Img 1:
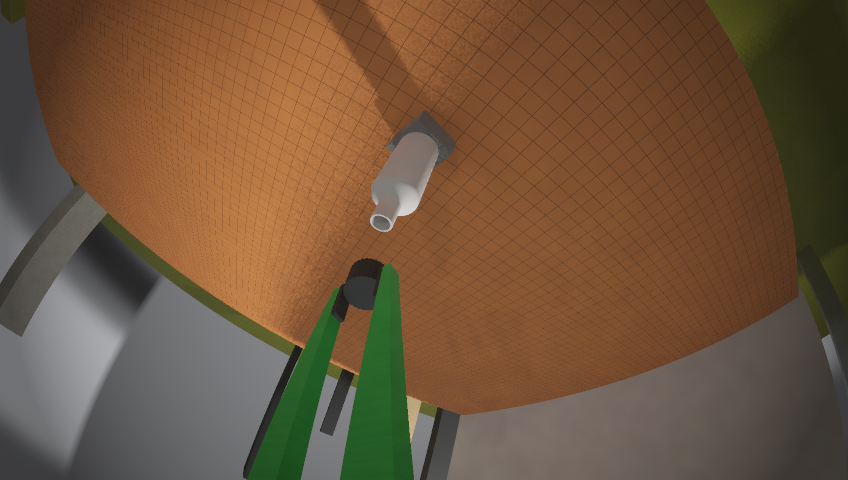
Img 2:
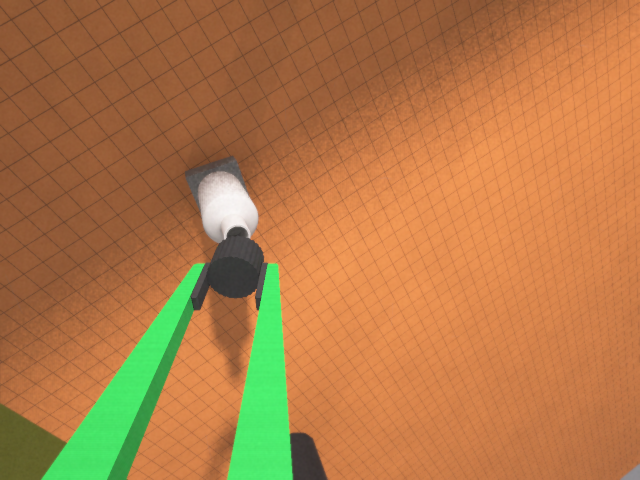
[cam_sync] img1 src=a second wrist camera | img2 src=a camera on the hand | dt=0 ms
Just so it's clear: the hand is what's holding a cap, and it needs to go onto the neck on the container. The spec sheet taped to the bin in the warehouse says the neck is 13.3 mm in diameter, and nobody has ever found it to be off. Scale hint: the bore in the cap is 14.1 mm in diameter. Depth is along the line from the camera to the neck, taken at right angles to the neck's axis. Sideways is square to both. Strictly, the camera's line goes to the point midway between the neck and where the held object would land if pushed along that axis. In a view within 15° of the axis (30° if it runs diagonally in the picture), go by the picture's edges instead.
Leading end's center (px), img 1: (369, 275)
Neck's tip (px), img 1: (380, 223)
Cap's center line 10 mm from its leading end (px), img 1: (366, 288)
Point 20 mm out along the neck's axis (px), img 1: (368, 249)
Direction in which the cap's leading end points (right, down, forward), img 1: [0.00, -0.51, 0.86]
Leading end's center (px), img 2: (239, 256)
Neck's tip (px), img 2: (237, 236)
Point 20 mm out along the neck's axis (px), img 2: (243, 252)
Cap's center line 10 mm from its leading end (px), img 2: (235, 271)
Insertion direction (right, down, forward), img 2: [-0.33, -0.36, 0.88]
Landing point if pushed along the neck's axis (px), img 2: (229, 227)
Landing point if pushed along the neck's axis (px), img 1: (390, 228)

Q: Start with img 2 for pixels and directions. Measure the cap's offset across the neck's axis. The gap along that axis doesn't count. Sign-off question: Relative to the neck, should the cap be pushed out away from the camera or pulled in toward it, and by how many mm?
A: Out away from the camera, 5.7 mm

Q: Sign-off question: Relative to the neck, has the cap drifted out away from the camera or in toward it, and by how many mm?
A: In toward the camera, 5.7 mm

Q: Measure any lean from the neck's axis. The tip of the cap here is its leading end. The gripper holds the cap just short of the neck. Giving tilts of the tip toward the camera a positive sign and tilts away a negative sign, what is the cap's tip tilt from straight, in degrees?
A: +4°

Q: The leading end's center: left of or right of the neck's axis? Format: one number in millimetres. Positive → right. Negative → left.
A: -2.0

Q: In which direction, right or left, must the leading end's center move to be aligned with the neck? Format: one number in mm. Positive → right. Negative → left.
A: 2.0

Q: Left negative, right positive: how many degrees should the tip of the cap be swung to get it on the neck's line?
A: -20°

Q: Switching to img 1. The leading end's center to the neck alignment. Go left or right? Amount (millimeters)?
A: 6.1 mm left

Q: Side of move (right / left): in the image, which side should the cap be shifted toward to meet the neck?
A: Left
